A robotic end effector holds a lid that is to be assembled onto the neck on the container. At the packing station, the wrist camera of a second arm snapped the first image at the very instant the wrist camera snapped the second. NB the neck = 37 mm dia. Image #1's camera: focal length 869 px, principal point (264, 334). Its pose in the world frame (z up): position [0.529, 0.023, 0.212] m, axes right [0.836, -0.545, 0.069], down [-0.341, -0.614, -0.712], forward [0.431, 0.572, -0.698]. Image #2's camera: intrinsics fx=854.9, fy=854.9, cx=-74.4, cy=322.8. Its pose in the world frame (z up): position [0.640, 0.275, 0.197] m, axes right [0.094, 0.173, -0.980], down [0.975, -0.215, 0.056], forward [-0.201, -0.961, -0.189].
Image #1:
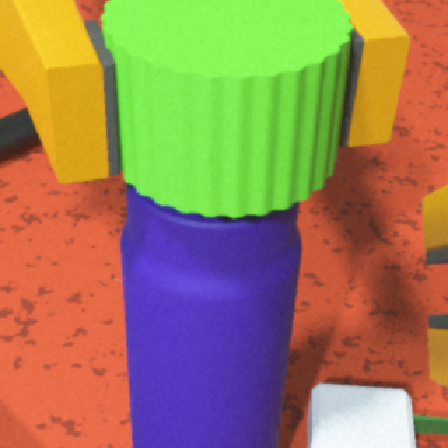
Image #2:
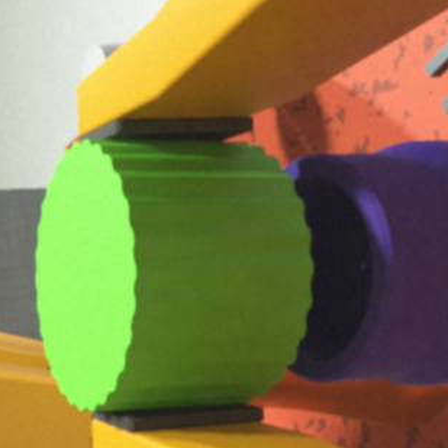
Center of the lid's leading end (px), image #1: (225, 149)
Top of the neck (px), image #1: (214, 171)
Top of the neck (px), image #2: (307, 269)
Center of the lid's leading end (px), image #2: (231, 273)
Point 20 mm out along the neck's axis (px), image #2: (193, 275)
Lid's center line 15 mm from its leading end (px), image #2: (148, 275)
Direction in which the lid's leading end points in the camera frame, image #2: [0.98, -0.03, 0.19]
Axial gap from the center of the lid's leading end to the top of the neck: 10 mm
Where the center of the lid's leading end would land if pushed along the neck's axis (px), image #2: (282, 271)
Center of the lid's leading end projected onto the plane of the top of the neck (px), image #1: (224, 189)

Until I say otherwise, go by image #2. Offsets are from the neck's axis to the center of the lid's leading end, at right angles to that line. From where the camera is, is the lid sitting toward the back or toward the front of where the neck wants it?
back

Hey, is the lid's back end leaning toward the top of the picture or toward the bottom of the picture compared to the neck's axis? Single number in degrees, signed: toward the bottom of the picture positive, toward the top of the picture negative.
-1

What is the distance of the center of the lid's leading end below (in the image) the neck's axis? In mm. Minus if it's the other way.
0

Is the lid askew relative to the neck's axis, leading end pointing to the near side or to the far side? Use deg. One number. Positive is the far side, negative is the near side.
0

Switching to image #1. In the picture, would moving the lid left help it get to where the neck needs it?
Yes

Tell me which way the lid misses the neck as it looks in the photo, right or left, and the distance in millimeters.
Right, 2 millimeters
